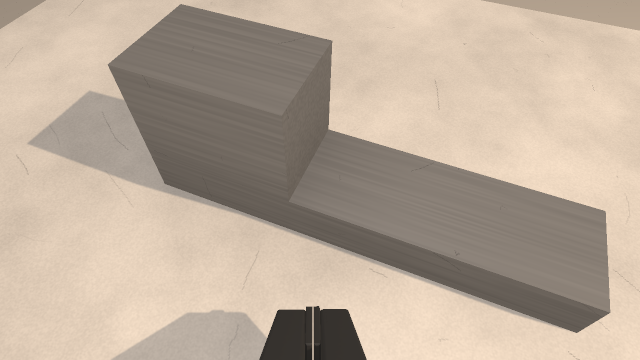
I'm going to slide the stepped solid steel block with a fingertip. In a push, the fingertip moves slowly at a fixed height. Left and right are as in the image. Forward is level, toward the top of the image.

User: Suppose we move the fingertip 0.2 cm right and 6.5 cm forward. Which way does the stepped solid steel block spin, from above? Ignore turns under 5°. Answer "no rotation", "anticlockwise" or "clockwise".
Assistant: no rotation

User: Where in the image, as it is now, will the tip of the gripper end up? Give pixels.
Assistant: [321, 134]

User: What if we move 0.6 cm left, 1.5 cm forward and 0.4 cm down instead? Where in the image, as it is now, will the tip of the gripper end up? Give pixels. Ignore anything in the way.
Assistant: [290, 277]

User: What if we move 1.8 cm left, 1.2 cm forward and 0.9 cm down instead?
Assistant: [247, 291]

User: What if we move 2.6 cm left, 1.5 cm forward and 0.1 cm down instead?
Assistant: [216, 269]
